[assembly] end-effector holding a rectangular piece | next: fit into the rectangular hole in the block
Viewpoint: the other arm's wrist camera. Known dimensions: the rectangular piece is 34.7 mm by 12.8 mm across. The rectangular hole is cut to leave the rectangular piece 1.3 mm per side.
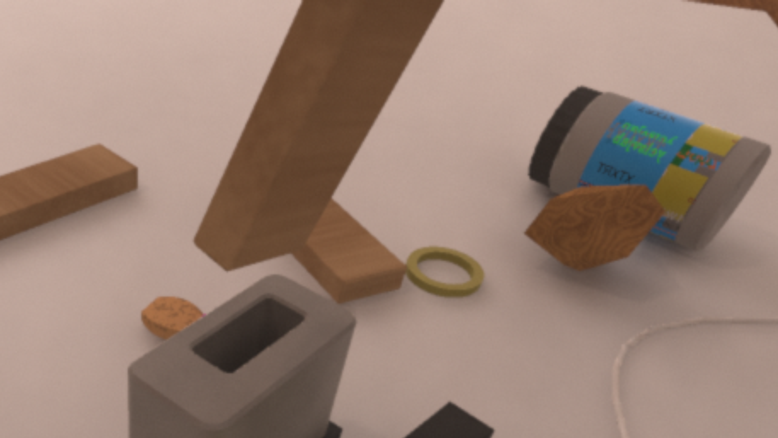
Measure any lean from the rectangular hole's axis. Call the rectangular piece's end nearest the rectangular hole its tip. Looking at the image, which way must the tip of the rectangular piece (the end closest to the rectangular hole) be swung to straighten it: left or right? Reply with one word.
right

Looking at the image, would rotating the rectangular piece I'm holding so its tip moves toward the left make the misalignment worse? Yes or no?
Yes

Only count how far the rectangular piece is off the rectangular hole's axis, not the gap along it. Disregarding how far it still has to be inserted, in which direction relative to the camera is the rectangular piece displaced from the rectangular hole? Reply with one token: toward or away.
toward

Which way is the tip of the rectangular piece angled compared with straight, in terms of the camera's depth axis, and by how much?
Toward the camera, 6.5°

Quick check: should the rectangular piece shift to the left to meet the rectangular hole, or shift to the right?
It should shift to the right.

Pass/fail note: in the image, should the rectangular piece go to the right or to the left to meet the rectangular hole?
To the right

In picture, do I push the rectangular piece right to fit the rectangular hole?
Yes
